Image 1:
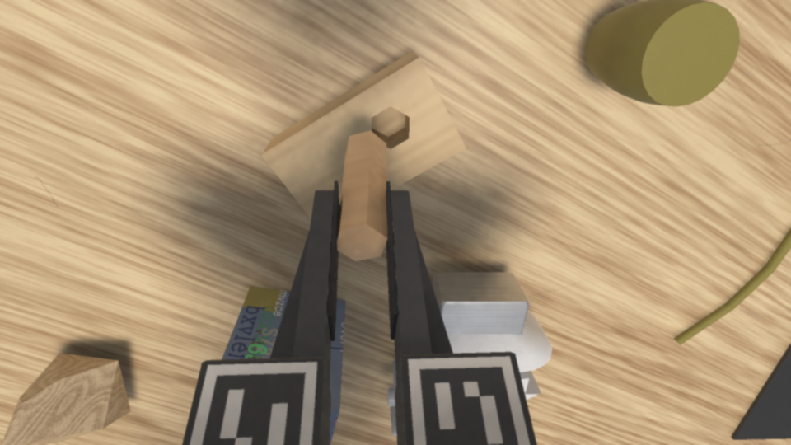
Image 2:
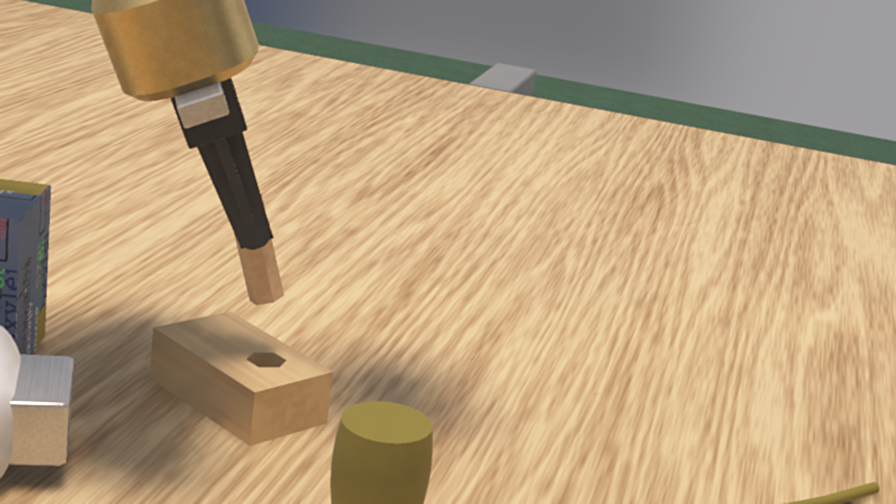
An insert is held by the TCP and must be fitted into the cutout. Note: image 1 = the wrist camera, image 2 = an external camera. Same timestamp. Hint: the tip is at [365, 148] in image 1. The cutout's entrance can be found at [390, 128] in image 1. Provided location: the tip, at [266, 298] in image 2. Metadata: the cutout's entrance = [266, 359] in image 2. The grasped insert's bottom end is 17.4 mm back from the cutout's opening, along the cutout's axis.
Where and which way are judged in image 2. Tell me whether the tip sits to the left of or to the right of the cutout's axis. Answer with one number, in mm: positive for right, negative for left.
-2

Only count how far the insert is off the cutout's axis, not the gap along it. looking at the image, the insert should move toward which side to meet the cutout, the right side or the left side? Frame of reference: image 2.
the right side

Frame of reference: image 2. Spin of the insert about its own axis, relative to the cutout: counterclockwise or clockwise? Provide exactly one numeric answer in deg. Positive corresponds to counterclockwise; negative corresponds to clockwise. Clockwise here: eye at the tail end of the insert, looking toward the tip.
-14

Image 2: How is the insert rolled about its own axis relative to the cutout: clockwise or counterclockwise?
Clockwise

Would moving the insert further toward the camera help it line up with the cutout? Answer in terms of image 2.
Yes

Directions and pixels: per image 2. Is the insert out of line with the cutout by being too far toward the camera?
No

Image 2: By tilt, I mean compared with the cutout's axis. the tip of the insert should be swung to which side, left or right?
left

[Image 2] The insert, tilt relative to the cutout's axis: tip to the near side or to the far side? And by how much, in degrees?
0°

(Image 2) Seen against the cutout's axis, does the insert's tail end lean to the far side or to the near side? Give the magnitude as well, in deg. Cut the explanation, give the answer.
0°
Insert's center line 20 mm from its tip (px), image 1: [363, 200]
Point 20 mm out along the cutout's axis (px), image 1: [395, 149]
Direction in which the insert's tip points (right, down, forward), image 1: [-0.02, -0.69, 0.72]
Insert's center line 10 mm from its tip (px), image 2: [260, 268]
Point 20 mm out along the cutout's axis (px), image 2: [272, 299]
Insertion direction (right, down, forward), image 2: [-0.13, 0.94, 0.33]
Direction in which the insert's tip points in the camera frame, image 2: [0.16, 0.92, 0.35]
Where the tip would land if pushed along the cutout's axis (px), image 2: [261, 350]
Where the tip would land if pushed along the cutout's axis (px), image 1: [365, 130]
